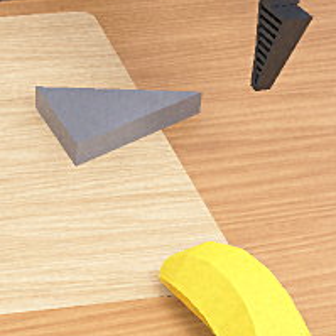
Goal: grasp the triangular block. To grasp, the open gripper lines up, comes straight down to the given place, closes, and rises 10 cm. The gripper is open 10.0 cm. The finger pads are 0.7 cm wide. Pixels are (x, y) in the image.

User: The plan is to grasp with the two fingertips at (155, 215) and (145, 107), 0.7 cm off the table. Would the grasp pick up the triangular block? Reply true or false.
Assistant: false
